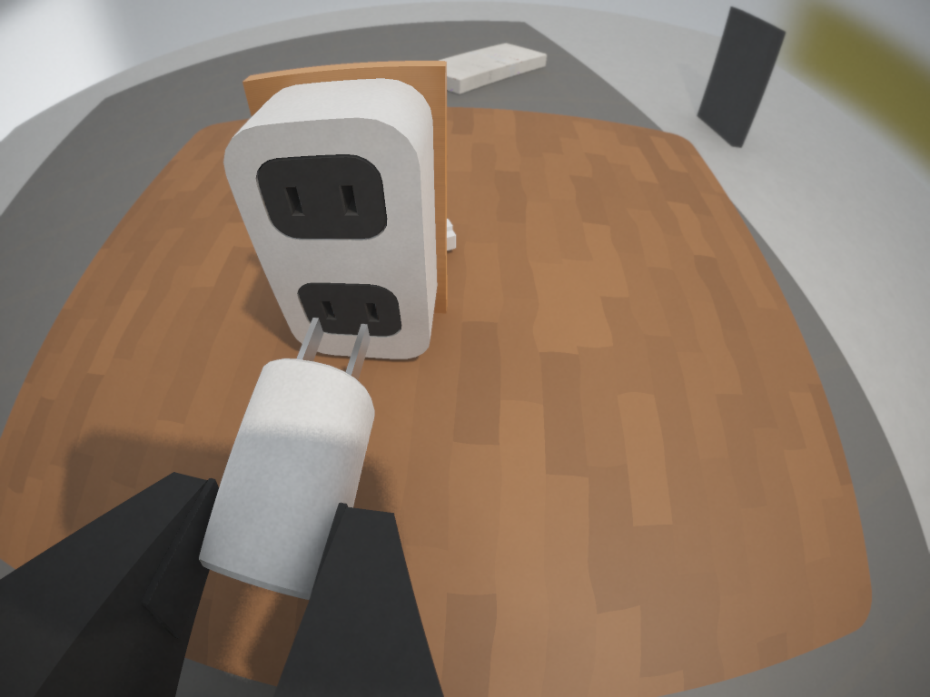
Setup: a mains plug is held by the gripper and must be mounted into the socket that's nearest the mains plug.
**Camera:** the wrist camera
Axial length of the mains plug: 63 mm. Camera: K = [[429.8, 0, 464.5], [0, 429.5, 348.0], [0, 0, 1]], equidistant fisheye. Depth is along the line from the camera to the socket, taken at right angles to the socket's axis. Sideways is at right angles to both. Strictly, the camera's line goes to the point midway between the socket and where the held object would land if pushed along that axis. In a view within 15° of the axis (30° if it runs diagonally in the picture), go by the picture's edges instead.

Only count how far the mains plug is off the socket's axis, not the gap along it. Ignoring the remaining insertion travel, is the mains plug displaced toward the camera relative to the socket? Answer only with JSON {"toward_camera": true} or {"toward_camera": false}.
{"toward_camera": true}
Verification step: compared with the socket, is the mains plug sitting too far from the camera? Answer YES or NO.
NO
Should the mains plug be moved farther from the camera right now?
Yes
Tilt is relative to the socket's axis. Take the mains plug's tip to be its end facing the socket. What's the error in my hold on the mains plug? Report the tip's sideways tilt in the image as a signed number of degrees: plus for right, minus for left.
4°
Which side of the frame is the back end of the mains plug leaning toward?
Left
